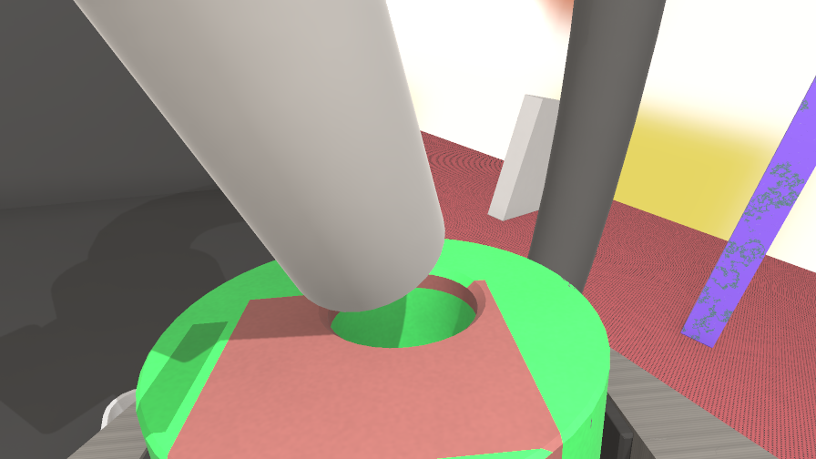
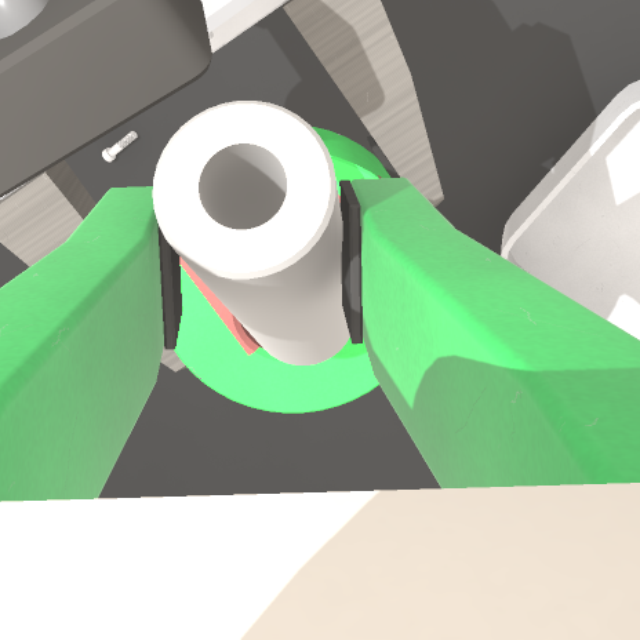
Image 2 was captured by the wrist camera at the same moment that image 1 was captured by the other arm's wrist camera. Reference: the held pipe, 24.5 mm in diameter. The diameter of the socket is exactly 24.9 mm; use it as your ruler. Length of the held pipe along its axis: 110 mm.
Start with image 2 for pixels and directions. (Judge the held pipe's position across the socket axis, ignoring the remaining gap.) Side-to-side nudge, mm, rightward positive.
-3 mm
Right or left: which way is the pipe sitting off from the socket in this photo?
right
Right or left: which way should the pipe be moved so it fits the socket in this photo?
left
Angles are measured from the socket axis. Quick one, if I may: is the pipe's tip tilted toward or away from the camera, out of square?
Away
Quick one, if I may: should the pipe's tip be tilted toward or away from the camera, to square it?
Toward
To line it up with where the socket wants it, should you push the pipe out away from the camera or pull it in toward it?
Push out
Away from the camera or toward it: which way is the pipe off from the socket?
toward
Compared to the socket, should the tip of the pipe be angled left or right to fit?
Left.
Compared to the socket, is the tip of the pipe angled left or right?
Right.
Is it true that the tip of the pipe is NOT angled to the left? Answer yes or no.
yes
